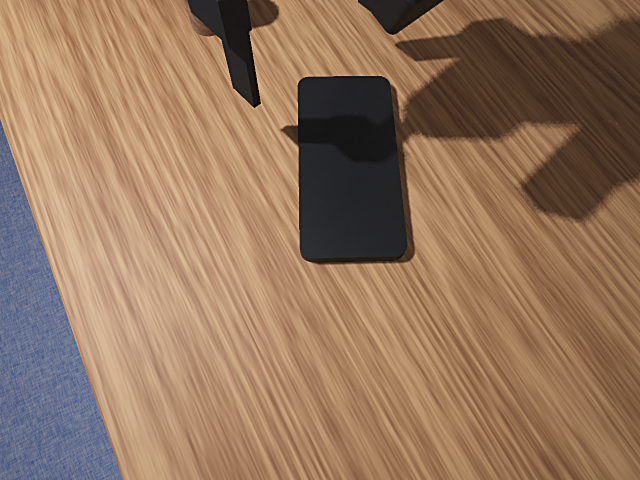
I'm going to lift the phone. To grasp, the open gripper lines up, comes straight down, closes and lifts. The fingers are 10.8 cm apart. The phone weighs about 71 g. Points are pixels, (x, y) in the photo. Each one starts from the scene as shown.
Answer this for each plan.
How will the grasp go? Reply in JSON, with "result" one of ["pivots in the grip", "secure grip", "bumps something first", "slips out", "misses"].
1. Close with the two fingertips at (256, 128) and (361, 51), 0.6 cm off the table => {"result": "slips out"}
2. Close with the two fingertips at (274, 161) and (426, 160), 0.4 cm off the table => {"result": "secure grip"}
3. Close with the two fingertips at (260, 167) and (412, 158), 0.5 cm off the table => {"result": "secure grip"}
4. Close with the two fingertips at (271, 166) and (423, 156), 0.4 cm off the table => {"result": "secure grip"}
